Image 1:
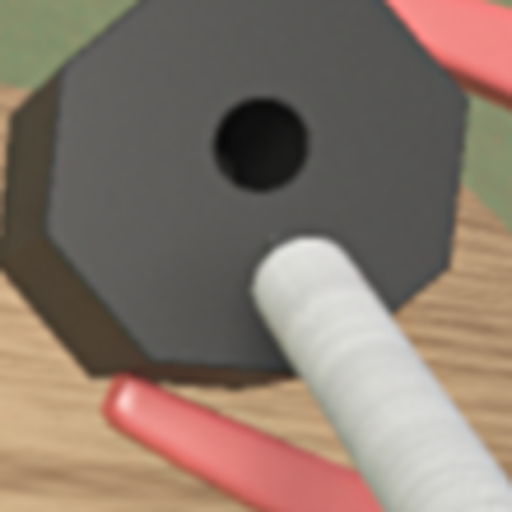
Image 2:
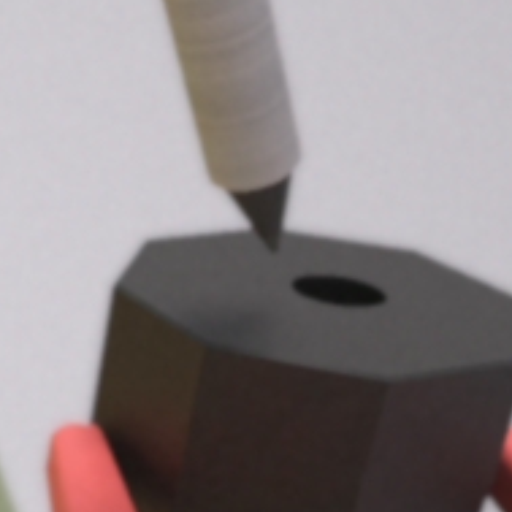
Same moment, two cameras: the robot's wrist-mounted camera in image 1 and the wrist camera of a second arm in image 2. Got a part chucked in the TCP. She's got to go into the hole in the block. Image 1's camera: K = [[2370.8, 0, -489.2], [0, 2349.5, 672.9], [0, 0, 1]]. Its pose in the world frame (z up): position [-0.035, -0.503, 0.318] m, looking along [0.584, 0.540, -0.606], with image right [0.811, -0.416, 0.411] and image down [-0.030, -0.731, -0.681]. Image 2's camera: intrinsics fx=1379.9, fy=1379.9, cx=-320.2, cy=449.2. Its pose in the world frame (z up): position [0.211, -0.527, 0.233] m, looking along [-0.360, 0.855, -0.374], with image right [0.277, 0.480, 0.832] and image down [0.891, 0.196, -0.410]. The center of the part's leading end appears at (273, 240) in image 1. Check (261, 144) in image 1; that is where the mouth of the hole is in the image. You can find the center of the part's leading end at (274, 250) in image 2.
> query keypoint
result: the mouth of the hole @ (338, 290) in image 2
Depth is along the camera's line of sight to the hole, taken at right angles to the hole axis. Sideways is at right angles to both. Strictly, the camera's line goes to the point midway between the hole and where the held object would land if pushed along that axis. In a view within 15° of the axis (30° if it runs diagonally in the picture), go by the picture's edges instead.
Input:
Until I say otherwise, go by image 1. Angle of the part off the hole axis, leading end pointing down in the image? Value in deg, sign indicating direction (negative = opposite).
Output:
-25
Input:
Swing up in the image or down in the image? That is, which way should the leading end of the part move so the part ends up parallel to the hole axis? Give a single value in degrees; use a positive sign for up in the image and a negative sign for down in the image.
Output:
-25
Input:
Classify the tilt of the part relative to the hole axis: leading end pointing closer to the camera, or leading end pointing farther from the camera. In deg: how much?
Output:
farther, 13°
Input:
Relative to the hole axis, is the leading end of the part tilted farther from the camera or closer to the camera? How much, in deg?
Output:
farther, 13°
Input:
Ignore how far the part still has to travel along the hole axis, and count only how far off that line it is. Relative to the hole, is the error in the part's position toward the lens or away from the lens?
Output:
Toward the lens
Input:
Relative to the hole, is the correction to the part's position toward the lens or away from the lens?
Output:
Away from the lens
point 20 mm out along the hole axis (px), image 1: (324, 110)
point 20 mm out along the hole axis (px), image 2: (385, 104)
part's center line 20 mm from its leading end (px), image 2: (236, 85)
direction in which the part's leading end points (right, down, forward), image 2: [0.43, 0.70, 0.57]
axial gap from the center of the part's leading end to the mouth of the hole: 6 mm
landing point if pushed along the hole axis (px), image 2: (263, 302)
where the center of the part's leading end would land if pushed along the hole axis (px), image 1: (257, 246)
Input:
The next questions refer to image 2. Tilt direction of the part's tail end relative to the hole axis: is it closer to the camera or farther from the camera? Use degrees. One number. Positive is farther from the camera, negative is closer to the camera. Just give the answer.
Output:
-21
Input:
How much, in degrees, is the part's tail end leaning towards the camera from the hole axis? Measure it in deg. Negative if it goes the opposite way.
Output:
21
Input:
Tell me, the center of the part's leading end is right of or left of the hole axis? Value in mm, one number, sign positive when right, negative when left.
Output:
-7
